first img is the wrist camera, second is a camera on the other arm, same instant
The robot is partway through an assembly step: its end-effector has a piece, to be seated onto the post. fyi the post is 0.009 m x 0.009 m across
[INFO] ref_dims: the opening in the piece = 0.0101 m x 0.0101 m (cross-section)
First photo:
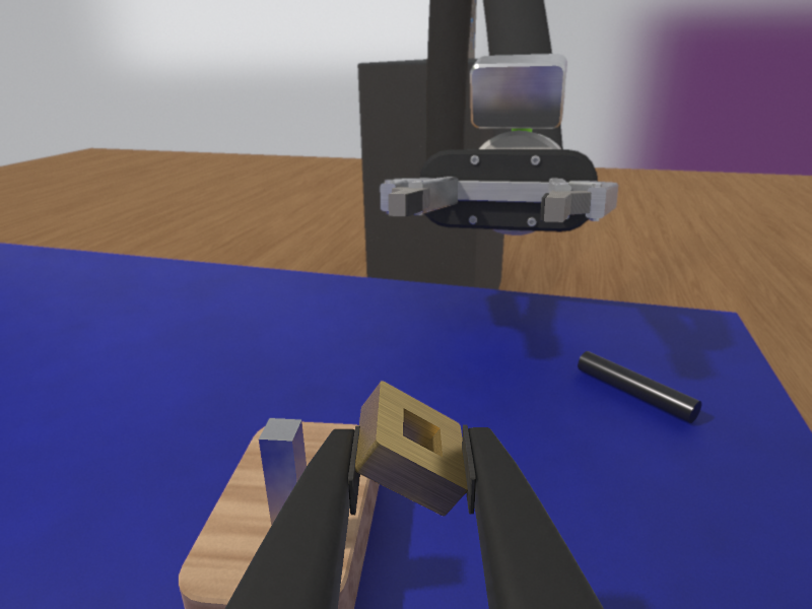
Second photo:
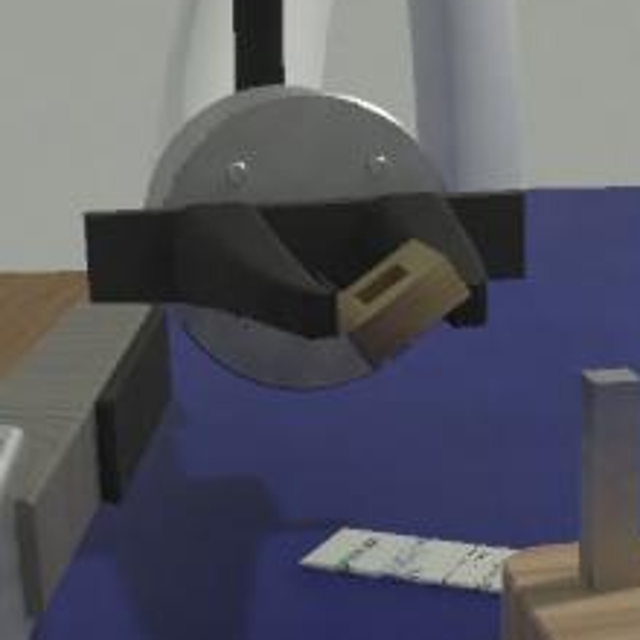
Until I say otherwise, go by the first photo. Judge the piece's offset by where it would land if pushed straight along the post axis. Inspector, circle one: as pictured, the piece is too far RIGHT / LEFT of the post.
Right

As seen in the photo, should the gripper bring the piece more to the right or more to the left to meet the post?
It should bring it more to the left.

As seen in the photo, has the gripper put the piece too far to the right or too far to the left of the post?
It has put it too far to the right.

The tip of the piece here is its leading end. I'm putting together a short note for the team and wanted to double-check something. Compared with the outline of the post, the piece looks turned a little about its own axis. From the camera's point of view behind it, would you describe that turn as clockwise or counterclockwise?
Counterclockwise

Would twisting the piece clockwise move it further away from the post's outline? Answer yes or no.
No

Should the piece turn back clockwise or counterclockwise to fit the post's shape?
clockwise

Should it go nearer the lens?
No

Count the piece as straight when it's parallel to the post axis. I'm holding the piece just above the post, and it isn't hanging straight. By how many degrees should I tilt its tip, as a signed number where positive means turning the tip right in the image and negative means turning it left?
33.7°

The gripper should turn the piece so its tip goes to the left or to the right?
So the tip goes to the right.

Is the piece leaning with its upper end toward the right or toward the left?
Its upper end is leaning toward the right.
